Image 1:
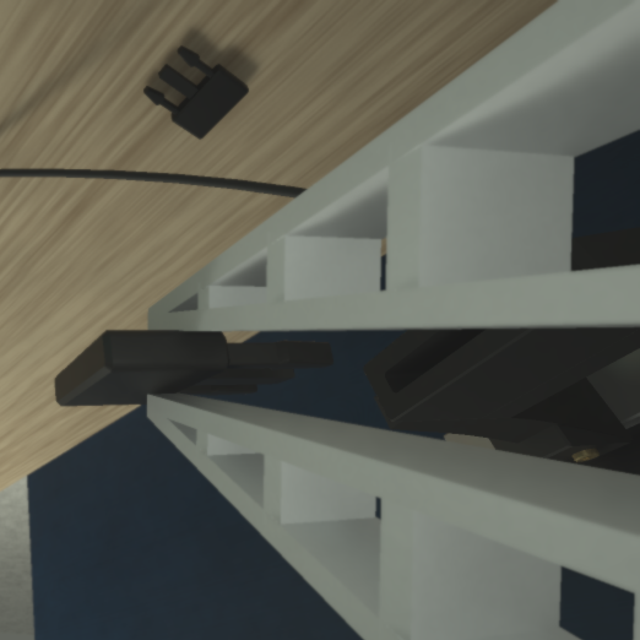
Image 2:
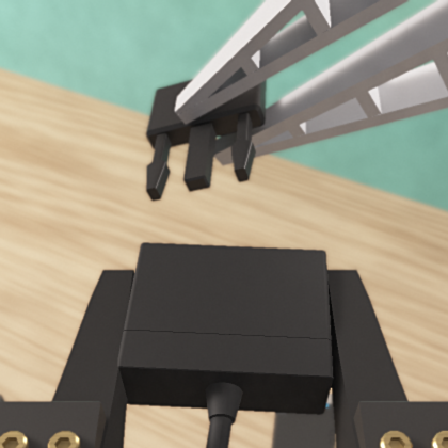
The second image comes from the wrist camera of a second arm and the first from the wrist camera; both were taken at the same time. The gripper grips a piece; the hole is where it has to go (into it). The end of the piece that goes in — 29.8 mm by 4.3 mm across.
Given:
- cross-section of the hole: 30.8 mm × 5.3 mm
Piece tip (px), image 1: [285, 370]
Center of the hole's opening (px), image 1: [442, 344]
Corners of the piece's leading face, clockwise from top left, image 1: [247, 375], [329, 341], [334, 364], [250, 394]
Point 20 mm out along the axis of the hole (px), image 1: [355, 344]
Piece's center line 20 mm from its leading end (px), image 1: [196, 371]
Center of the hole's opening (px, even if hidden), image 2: [232, 267]
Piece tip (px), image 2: [196, 185]
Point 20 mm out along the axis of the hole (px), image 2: [237, 205]
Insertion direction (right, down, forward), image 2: [-0.06, 0.80, -0.60]
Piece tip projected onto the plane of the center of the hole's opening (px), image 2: [185, 268]
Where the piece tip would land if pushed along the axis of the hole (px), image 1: [401, 369]

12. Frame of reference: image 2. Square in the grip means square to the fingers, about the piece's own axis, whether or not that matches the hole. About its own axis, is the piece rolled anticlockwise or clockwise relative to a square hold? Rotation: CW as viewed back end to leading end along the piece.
Anticlockwise

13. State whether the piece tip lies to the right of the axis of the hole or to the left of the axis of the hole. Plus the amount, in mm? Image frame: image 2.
11 mm left

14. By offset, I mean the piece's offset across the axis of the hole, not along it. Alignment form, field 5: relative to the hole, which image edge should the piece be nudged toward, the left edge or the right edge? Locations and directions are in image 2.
Right edge

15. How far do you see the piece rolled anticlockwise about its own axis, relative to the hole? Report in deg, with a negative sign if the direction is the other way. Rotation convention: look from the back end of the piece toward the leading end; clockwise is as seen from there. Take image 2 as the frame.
-18

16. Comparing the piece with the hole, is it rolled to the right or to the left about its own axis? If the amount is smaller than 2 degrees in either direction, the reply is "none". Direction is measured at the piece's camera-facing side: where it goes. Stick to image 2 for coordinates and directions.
Left

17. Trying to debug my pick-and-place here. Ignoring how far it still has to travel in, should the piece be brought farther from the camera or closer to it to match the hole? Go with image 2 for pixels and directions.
Closer

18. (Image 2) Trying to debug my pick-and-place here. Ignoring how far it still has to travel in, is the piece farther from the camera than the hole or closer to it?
Farther
